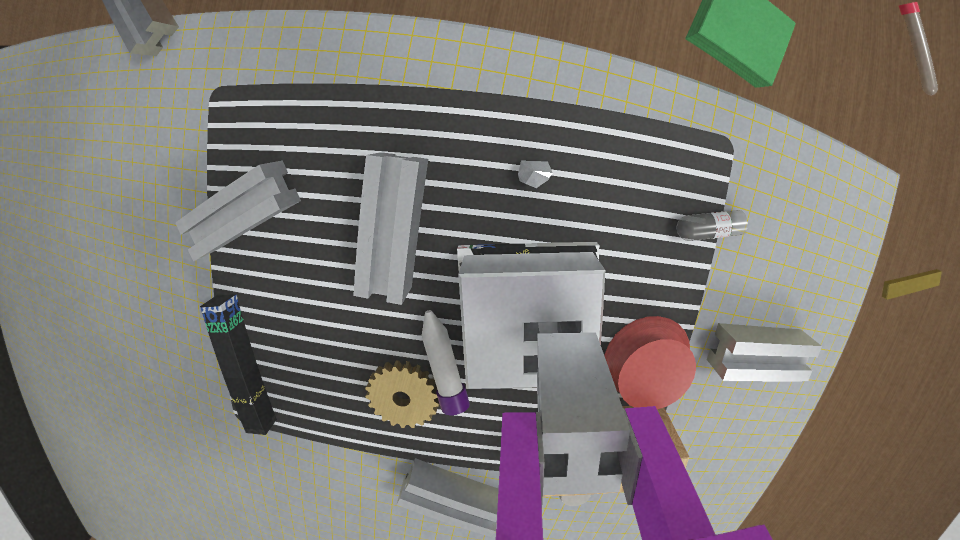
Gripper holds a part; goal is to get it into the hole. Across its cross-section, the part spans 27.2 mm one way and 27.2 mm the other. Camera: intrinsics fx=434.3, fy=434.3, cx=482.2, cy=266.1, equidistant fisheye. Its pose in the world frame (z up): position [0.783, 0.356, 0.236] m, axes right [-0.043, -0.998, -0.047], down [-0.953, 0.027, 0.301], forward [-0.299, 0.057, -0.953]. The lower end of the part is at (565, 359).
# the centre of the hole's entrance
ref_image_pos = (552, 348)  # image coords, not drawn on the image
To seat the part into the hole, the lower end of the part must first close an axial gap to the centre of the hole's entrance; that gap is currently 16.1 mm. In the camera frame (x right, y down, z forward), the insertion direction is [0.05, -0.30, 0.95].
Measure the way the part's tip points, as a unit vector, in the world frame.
[-0.04, -0.04, -1.00]

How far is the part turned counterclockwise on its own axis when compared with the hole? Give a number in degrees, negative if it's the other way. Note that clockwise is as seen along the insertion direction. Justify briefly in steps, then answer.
Across its tip, its midline runs from (537, 359) to (594, 358)
Matched to the hole, that would run from (537, 359) to (594, 358)
So it's rolled about 0°
=> 0

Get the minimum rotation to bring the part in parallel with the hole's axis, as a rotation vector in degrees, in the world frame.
[2, -2, 0]

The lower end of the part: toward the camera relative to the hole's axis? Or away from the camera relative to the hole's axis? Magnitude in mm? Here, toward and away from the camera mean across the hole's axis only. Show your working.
Tip at (565, 359), hole at (552, 348)
Gap along the axis ≈ 16.1 mm
Pushed straight in, it lands at (561, 343)
Its miss has a component of 2.7 px toward the camera
Scale that way ≈ 1.72 px/mm
Offset = 2.7 / 1.72 = 1.6 mm
=> 1.6 mm toward

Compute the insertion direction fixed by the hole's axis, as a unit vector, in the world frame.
[0.00, 0.00, -1.00]

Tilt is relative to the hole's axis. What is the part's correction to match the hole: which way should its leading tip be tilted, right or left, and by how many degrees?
Left, 2 degrees

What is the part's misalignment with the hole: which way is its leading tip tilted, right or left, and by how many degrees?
Right, 2 degrees

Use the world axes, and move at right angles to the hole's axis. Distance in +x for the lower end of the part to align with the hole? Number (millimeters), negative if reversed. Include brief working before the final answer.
Move right ≈ -5.2 mm, along [0.23, -0.97, 0.00]
Move away from the camera ≈ 1.6 mm, along [-0.97, -0.23, 0.00]
x: -5.2 × 0.23 + 1.6 × -0.97 = -2.7 mm
=> -2.7

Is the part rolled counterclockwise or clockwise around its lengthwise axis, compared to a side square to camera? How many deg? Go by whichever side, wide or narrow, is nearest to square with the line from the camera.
11° clockwise

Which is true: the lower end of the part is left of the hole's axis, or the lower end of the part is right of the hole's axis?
right

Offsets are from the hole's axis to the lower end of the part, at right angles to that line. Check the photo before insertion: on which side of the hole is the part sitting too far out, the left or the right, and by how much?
The right, 5.2 mm

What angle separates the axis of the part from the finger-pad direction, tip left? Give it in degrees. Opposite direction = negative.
-1

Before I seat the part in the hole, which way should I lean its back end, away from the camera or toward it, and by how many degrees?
Away from the camera, by 3 degrees.

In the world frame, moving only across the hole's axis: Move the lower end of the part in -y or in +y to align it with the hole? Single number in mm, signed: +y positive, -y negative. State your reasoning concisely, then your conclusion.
Move right ≈ -5.2 mm, along [0.23, -0.97, 0.00]
Move away from the camera ≈ 1.6 mm, along [-0.97, -0.23, 0.00]
y: -5.2 × -0.97 + 1.6 × -0.23 = 4.7 mm
=> 4.7

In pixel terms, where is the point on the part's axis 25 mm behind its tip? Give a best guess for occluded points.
(570, 386)

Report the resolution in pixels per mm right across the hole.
2.0

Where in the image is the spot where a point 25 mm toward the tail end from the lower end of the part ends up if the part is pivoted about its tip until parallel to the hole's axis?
(573, 388)
